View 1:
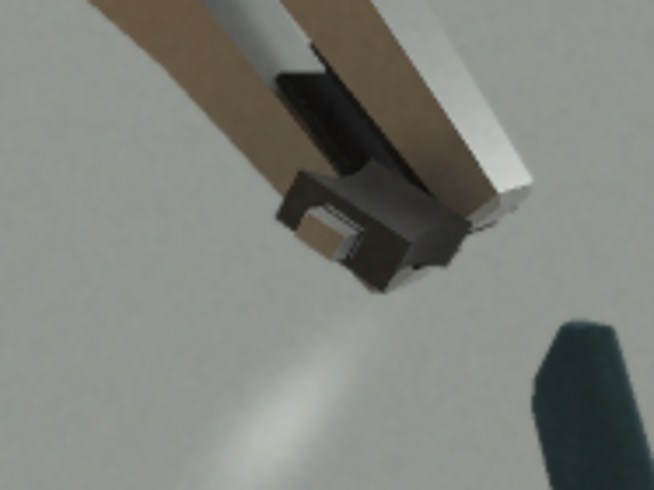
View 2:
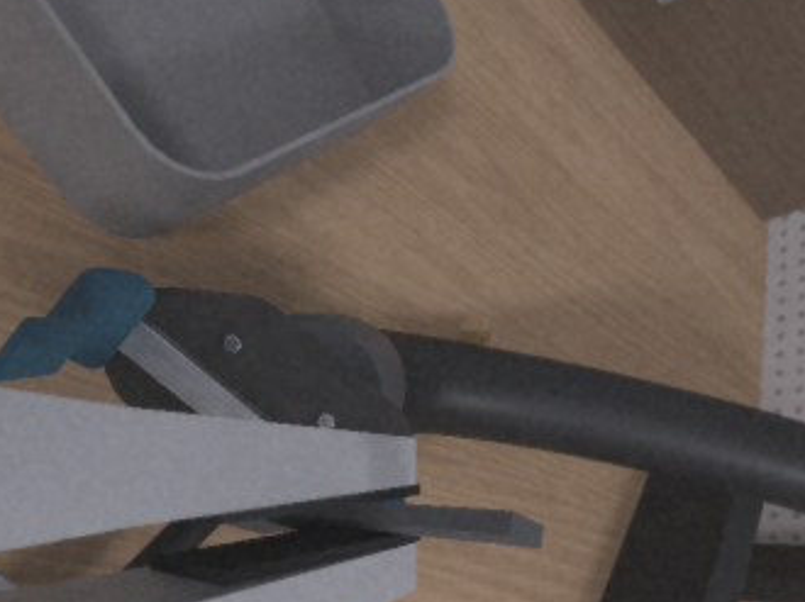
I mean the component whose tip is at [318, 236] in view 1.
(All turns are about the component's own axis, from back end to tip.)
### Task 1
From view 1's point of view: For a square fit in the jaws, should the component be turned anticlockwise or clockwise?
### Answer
clockwise
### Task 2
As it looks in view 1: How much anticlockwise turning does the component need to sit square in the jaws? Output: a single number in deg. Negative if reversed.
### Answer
-21
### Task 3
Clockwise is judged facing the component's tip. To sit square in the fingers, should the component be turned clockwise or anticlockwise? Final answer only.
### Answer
clockwise
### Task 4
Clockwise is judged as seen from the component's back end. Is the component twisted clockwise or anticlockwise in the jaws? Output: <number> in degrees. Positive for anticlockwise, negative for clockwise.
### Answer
-21
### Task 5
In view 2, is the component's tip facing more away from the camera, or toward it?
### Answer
away
